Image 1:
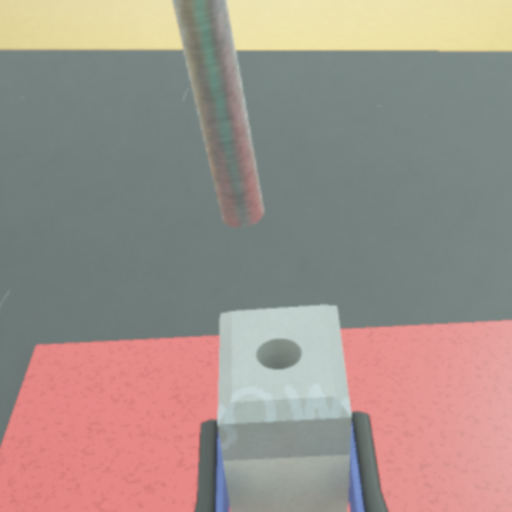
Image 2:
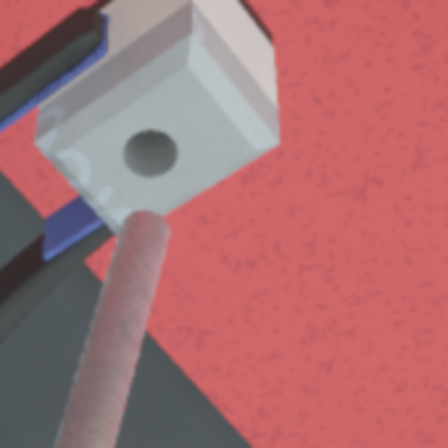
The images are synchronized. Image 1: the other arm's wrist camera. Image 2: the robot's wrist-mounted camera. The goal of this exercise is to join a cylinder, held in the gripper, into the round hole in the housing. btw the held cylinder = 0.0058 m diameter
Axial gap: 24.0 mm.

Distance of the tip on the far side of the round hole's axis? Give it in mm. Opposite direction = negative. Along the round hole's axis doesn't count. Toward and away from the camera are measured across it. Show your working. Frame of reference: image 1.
Image 1: tip at (243, 213), round hole at (278, 353)
Image 2: tip at (145, 230), round hole at (150, 153)
Let g be the gap along the axis, d the offset away from image 1's camera, and s the offset to the right in image 1
s ≈ -3.7 mm
In image 1 it looks 19.4 mm out along the axis: 0.73 g + 0.68 d + 0.01 s = 19.4
In image 2 it looks 8.8 mm out along the axis: 0.53 g - 0.54 d + 0.66 s = 8.8
Solving: g = 24.0 mm, d = 2.8 mm
Final answer: 2.8

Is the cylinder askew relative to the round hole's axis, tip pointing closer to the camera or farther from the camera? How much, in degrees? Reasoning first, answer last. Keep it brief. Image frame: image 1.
If it were straight, the cylinder would be seen about 57° from end-on
It's seen about 51° from end-on
Its tail end leans 57 - 51 = 6° closer to the camera, so its tip points farther from the camera
Final answer: 6° farther

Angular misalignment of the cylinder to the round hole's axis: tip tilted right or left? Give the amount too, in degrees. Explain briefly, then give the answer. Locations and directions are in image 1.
Tip at (243, 213)
20 mm back along its center line: (215, 77)
If it were straight, that would be at (230, 66)
The difference has a component of 15.4 px left
At about 8.56 px/mm, that's 15.4 / 8.56 = 1.8 mm
Its tail end leans asin(1.8 / 20) = 5° that way, so its tip points right
Final answer: 5° right

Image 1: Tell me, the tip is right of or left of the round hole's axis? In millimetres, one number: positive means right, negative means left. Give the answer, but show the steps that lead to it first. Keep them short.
Tip at (243, 213), round hole at (278, 353)
Gap along the axis ≈ 24.0 mm
Pushed straight in, it lands at (254, 343)
Its miss has a component of 23.8 px left
Scale that way ≈ 6.34 px/mm
Offset = 23.8 / 6.34 = 3.8 mm
Final answer: -3.8
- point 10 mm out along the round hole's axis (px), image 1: (276, 303)
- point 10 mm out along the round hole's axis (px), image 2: (148, 197)
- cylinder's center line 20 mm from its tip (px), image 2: (115, 336)
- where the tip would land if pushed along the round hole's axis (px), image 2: (149, 122)
